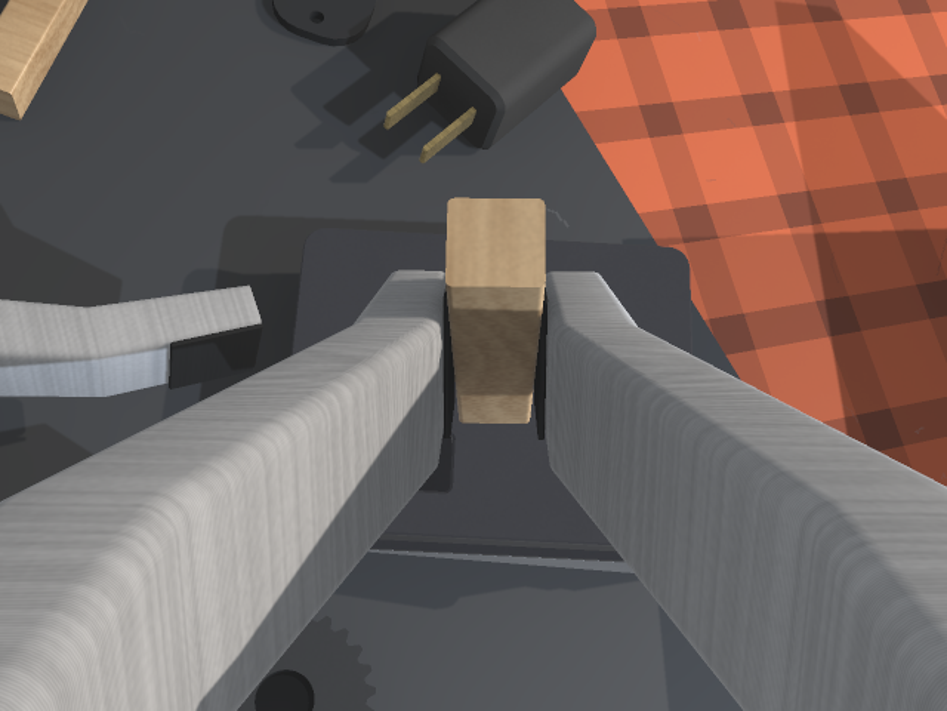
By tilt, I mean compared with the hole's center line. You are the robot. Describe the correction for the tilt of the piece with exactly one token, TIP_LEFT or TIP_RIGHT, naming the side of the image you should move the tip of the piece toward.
TIP_LEFT
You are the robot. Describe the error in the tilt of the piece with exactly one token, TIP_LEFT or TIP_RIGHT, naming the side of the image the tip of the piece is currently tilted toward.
TIP_RIGHT
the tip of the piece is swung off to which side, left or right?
right
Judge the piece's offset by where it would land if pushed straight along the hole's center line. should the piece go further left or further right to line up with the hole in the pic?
further left
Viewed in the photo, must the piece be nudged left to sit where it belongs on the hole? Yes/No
Yes
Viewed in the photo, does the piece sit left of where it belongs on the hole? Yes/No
No
